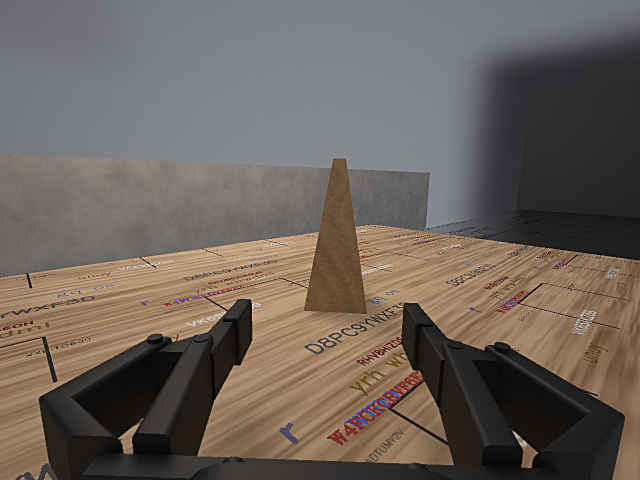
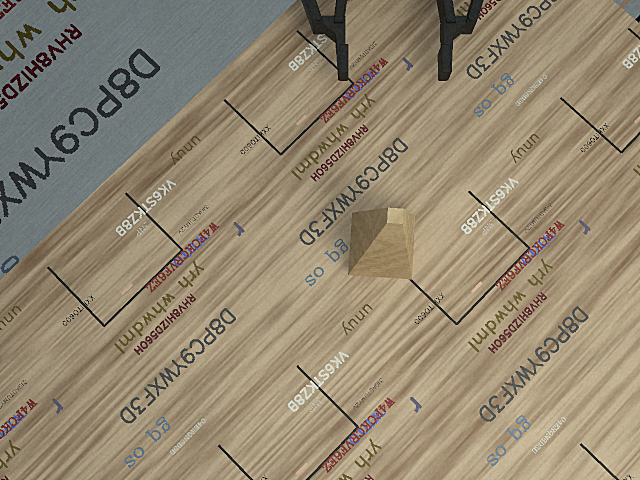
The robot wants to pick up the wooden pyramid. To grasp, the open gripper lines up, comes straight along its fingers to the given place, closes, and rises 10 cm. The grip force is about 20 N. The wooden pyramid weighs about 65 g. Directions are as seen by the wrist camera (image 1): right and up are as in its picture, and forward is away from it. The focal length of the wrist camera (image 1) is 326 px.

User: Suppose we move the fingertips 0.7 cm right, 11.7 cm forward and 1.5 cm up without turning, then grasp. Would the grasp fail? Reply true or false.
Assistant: false
